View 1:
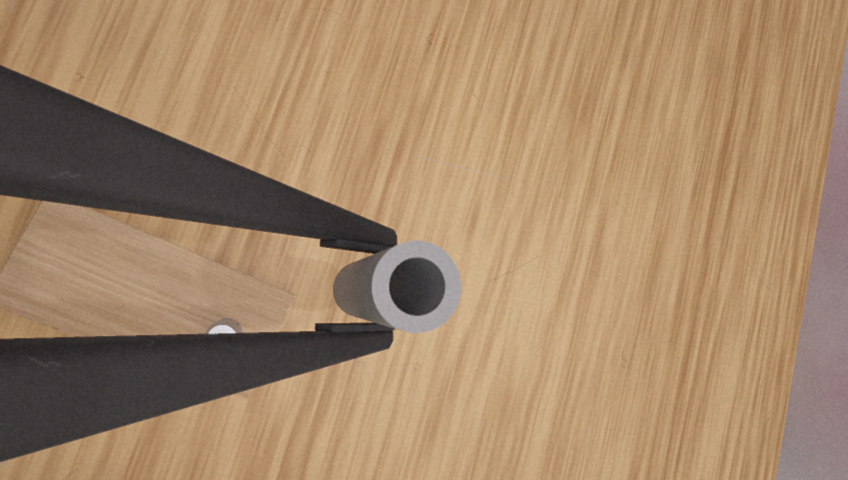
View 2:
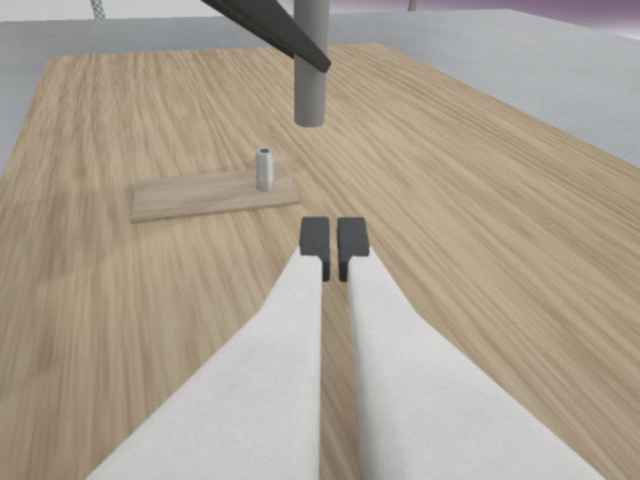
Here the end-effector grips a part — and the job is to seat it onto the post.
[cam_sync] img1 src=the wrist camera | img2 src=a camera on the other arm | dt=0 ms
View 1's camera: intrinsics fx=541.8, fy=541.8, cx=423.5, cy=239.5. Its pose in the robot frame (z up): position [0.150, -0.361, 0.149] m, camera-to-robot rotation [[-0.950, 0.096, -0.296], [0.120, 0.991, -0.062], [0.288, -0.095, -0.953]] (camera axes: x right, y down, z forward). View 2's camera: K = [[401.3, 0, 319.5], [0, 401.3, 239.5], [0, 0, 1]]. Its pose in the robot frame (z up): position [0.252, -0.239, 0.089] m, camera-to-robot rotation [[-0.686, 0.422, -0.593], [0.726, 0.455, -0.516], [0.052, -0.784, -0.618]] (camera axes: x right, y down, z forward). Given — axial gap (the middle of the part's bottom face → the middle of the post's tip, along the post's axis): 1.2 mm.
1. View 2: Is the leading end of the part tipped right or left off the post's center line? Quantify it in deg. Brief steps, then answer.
Leading end at (309,121)
30 mm back along its center line: (310,49)
If it were straight, that would be at (311,49)
The difference has a component of 1.3 px left
At about 2.51 px/mm, that's 1.3 / 2.51 = 0.5 mm
Its rear end leans asin(0.5 / 30) = 1° that way, so its leading end points right
So: right, 1°
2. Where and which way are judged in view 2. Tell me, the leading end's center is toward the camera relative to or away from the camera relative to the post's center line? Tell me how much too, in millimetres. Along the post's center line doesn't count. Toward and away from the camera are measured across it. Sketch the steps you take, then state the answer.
Leading end at (309,121), post at (264,150)
Gap along the axis ≈ 1.2 mm
Pushed straight on, it lands at (309,124)
Its miss has a component of 27.5 px away from the camera
Scale that way ≈ 1.0 px/mm
Offset = 27.5 / 1.0 = 27.5 mm
So: away, 27.5 mm
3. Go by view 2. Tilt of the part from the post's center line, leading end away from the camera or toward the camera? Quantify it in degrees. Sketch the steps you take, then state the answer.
If it were straight, the part would be seen about 68° from end-on
It's seen about 67° from end-on
Its rear end leans 68 - 67 = 1° toward the camera, so its leading end points away from the camera
So: away, 1°
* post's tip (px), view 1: (221,339)
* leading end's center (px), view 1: (360,289)
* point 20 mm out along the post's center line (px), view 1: (214,348)
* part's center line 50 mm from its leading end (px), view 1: (411,286)
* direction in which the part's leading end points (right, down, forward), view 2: [-0.04, 0.78, 0.63]
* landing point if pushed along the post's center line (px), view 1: (360,289)
